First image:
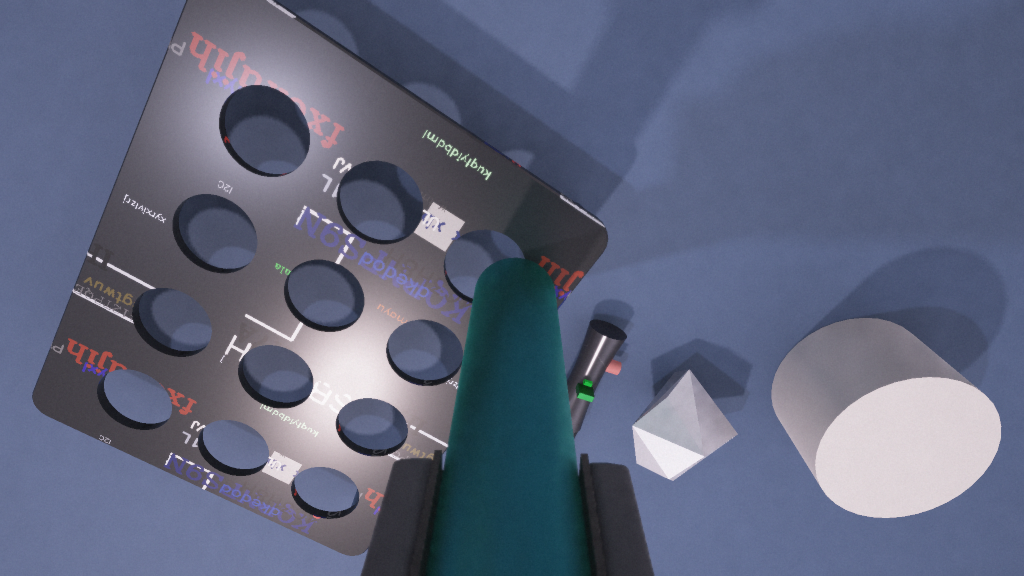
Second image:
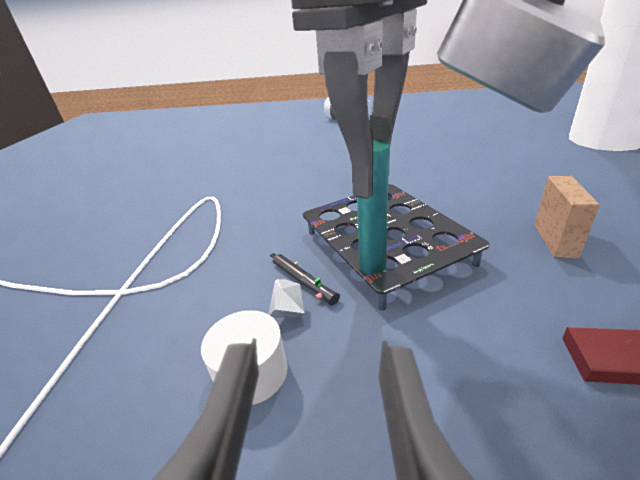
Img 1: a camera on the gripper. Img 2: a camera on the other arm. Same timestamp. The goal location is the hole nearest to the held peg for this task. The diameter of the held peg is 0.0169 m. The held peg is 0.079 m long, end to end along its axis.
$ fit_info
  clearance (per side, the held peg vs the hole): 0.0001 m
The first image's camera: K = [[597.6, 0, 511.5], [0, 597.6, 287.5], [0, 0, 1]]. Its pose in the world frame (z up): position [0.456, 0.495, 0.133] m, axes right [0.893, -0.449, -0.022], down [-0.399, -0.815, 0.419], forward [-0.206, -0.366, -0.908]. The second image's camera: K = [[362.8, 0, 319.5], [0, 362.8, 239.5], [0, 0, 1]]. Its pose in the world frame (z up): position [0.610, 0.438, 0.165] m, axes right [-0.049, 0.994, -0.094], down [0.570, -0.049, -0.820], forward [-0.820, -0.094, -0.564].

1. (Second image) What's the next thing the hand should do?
Move the held peg 7.4 mm to the right and 3.7 mm further from the camera. Then slide it straight in.

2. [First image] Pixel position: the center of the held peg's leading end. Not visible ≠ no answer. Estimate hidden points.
(514, 295)

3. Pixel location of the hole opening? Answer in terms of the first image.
(485, 268)

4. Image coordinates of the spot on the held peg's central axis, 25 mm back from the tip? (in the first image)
(513, 356)

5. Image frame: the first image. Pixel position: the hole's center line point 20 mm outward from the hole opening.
(477, 313)

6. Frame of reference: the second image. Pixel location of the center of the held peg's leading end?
(372, 265)

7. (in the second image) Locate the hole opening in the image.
(384, 263)

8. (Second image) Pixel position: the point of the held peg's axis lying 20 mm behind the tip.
(372, 239)

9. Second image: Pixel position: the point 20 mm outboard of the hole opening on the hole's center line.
(384, 237)

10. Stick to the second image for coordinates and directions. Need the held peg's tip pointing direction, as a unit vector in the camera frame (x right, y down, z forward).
[0.08, 0.81, 0.58]

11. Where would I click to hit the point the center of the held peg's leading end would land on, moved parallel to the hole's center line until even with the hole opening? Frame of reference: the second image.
(372, 267)

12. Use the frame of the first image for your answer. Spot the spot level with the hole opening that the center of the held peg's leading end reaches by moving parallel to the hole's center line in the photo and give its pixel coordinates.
(514, 293)
